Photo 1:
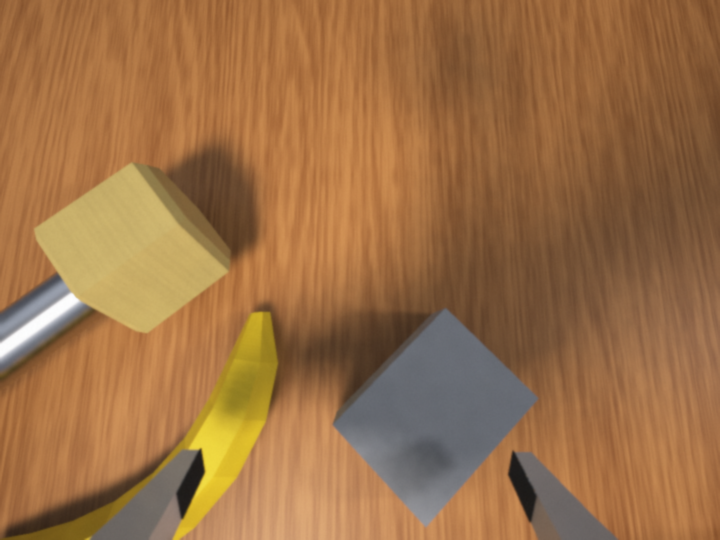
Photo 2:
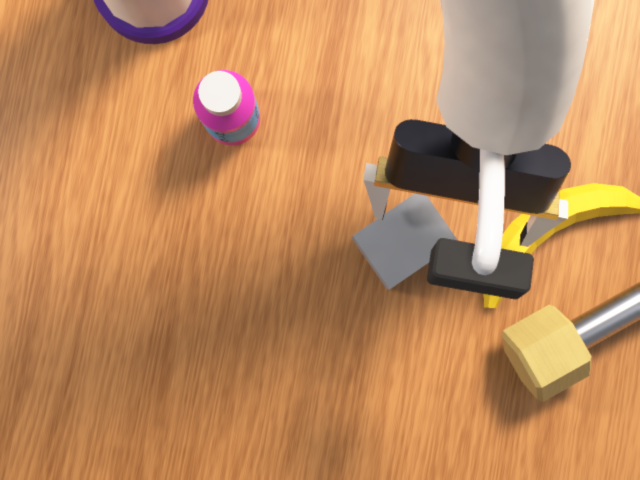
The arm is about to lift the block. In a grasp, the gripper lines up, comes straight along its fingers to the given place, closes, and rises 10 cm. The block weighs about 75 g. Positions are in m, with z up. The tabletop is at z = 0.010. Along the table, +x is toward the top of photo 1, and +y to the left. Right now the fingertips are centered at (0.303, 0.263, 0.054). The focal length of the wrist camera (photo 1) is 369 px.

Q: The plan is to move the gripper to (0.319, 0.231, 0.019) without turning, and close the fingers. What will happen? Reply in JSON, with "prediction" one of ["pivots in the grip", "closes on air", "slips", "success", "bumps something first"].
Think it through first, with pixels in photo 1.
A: Open fingertips: (316, 395) and (551, 397)
Their height above the table: 0.009 m
Way in: clear.
The fingers overlap it by 0.024 m from their tips.
Width at the pads: 0.077 m
Once gripped, the pads press on it head-on.
Weight: about 75 g
Center of mass: (429, 405)
The pads can hold that.
Answer: {"prediction": "success"}

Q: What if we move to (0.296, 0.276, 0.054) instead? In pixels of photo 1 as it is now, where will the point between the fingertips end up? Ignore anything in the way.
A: (316, 485)

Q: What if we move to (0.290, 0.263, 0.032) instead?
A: (357, 482)

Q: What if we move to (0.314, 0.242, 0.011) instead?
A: (405, 406)
